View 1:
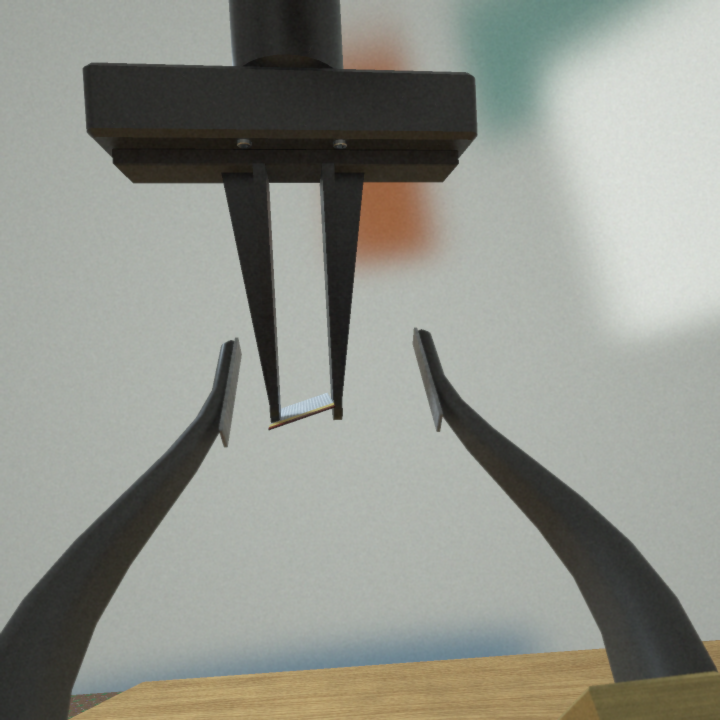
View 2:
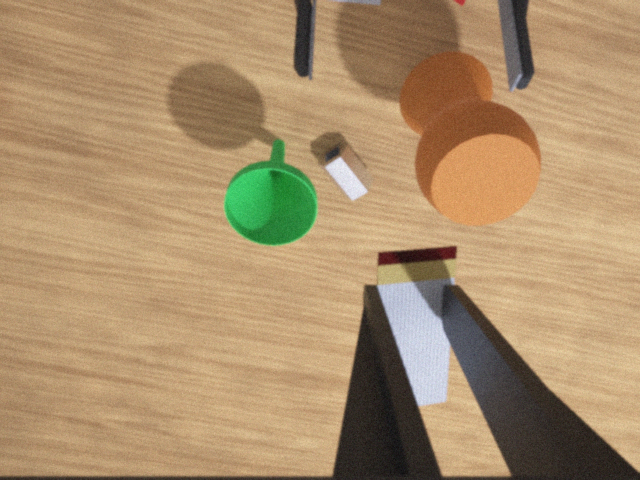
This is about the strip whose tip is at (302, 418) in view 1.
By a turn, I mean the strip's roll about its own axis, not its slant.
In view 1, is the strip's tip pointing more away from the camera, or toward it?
Toward
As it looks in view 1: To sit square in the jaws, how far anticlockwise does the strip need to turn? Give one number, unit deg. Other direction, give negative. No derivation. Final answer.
-16
